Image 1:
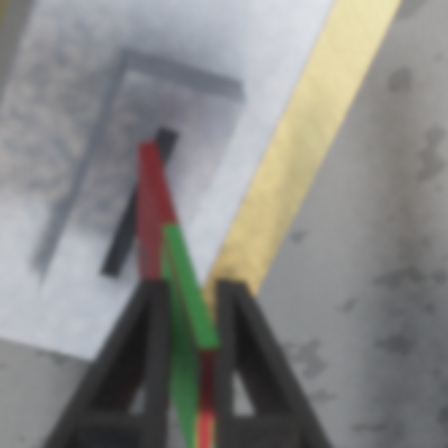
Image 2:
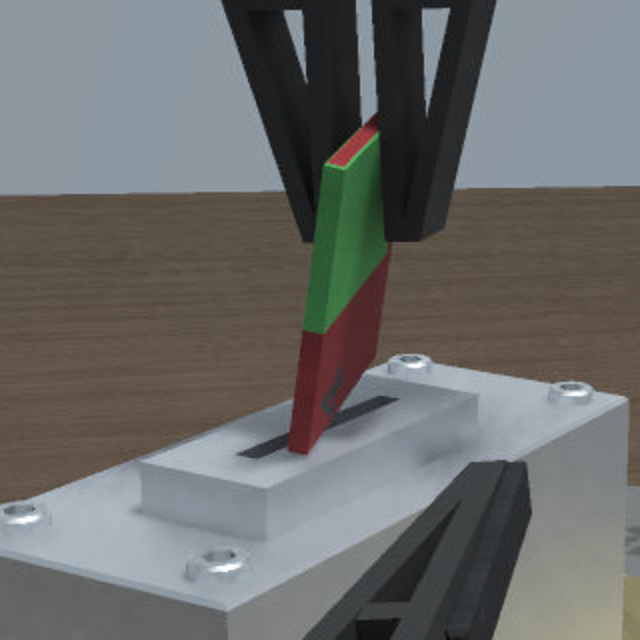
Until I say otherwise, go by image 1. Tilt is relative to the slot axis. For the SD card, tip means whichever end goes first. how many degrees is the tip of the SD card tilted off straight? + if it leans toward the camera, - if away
+10.1°
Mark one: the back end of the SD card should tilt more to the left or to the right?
left
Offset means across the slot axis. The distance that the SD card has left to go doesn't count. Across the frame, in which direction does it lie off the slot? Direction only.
right
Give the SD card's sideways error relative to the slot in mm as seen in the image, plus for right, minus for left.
+1.0 mm
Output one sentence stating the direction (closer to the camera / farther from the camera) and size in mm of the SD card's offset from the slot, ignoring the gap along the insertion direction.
The SD card is 1.1 mm closer to the camera.
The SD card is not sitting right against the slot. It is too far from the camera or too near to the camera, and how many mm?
Too near to the camera, by 1.1 mm.
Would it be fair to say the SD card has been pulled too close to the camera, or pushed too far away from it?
pulled
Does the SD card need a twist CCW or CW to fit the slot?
It needs a 20.0° twist CW.
